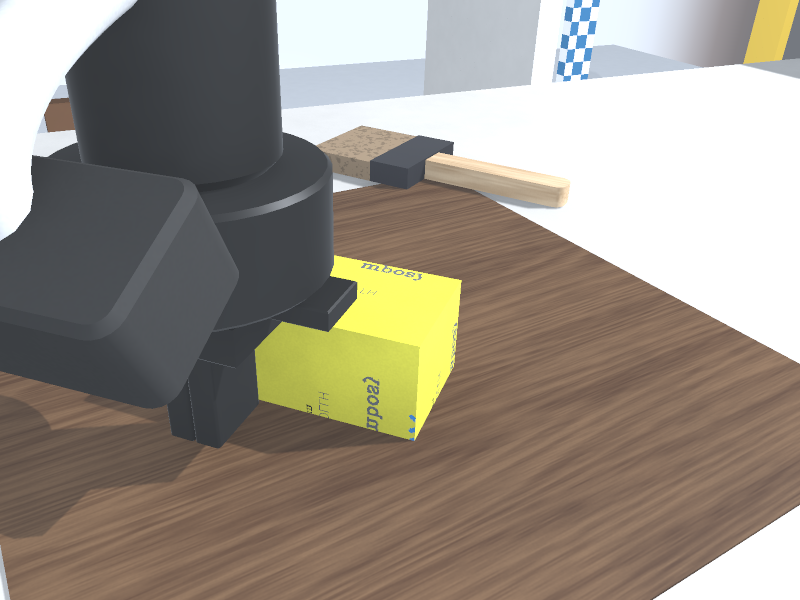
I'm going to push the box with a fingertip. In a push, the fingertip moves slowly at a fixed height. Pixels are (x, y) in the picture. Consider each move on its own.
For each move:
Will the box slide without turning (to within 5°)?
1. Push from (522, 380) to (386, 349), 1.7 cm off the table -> Yes
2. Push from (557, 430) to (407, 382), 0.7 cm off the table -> Yes
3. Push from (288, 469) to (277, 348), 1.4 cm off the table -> No
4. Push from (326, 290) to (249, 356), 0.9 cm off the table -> No
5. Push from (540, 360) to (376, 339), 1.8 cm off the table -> Yes
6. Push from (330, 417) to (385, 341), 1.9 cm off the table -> No
